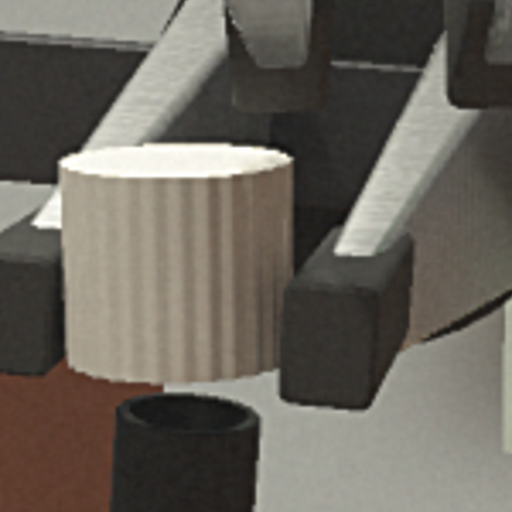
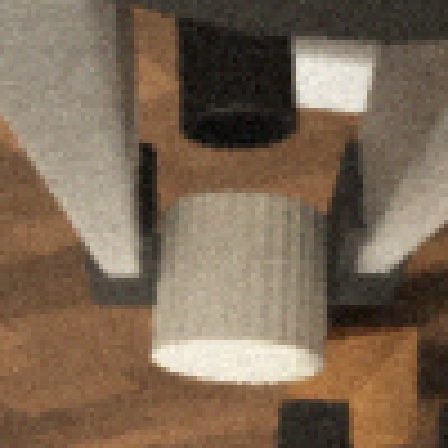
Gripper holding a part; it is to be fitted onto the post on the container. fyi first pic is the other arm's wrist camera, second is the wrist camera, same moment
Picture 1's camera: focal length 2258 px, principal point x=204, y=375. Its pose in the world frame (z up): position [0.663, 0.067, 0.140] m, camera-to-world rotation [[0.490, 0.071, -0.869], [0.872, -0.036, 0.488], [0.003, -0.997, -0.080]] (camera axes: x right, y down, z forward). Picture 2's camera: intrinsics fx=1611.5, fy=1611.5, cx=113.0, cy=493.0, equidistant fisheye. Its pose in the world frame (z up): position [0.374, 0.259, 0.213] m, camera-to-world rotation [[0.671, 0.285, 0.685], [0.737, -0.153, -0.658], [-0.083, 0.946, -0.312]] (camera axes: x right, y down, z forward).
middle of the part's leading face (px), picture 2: x=245, y=220
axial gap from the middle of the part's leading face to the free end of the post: 7.4 mm
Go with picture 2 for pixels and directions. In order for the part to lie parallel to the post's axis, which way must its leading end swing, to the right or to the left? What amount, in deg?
left, 5°
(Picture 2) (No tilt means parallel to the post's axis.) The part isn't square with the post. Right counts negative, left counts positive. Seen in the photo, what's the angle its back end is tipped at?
5°
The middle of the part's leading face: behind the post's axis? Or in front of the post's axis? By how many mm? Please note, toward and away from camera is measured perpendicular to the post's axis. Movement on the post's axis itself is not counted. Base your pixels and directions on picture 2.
behind, 9.0 mm
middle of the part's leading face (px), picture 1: x=179, y=356
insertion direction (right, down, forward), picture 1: [-0.07, 0.96, 0.27]
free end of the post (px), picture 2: x=239, y=130
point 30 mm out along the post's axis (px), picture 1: x=212, y=72
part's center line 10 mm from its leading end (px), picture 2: x=241, y=305
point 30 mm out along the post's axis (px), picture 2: x=252, y=400
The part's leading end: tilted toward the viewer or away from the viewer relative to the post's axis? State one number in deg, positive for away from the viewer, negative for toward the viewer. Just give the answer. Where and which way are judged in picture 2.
1
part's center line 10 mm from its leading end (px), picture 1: x=177, y=238
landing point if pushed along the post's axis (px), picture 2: x=242, y=158
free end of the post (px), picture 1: x=188, y=412
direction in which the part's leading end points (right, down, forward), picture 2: [0.07, -0.99, 0.16]
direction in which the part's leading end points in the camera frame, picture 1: [0.02, 0.97, 0.24]
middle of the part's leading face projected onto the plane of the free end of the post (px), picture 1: x=174, y=441
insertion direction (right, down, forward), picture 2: [-0.02, -0.99, 0.15]
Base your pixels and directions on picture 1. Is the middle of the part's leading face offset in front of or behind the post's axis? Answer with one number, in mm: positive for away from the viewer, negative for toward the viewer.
-8.9
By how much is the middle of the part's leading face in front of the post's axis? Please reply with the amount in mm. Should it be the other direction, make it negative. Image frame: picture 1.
8.9
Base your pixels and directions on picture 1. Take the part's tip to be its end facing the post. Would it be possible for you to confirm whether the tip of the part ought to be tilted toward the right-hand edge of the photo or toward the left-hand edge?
It ought to be tilted toward the left-hand edge.
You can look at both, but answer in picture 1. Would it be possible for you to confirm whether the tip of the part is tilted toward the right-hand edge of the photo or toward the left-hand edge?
It is tilted toward the right-hand edge.
